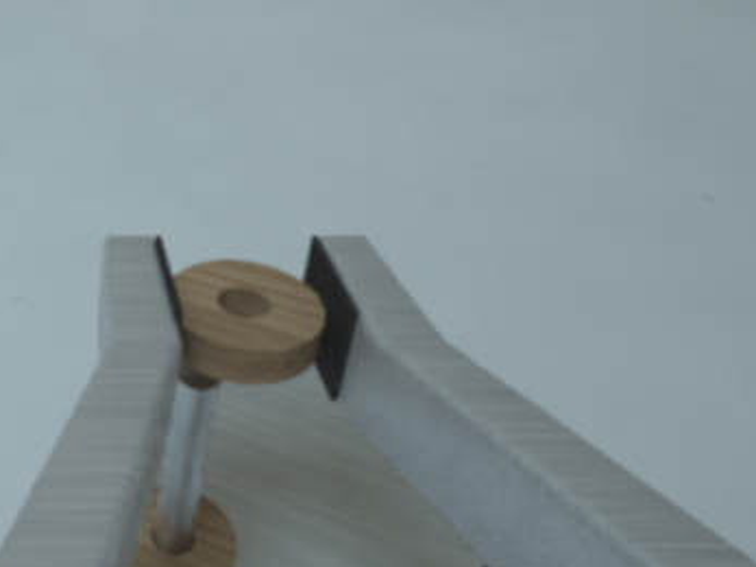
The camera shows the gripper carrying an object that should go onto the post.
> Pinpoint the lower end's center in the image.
(238, 336)

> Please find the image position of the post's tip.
(198, 373)

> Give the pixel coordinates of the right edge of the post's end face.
(221, 378)

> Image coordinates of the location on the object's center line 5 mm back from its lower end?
(243, 308)

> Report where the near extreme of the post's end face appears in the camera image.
(195, 389)

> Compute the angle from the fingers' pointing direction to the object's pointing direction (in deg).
90°

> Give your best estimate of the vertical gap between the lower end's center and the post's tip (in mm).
8 mm

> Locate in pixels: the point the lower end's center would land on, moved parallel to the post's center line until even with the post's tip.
(231, 373)

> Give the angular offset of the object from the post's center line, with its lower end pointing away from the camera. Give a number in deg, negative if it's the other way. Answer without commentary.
-7

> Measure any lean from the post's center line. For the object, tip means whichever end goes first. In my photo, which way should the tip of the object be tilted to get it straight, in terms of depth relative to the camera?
Away from the camera
